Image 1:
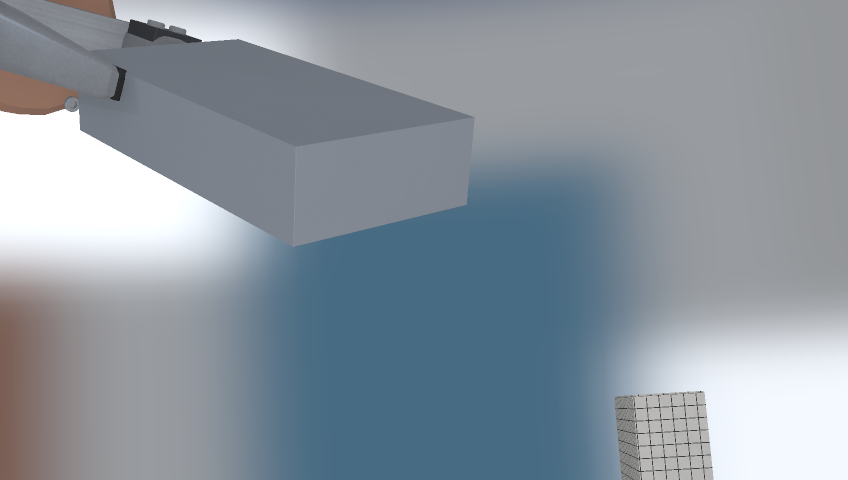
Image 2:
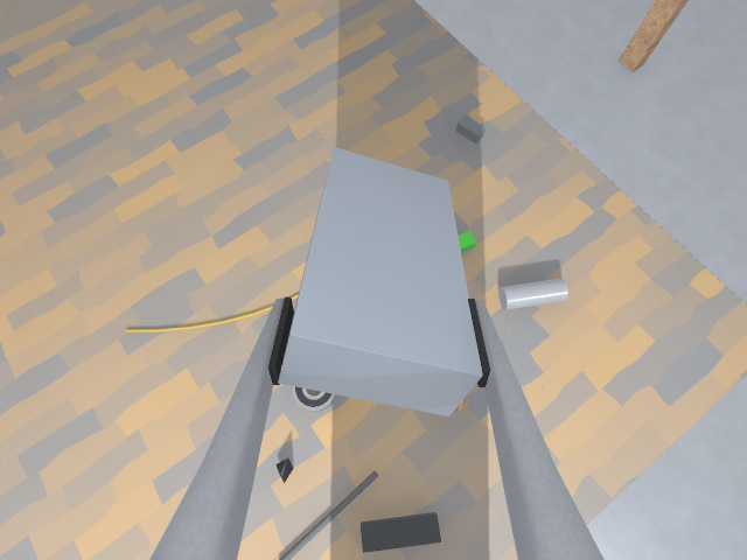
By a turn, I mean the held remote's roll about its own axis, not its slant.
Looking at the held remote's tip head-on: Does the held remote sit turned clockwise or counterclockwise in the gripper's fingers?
Counterclockwise
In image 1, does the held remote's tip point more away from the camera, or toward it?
Toward
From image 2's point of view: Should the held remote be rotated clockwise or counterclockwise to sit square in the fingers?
Counterclockwise
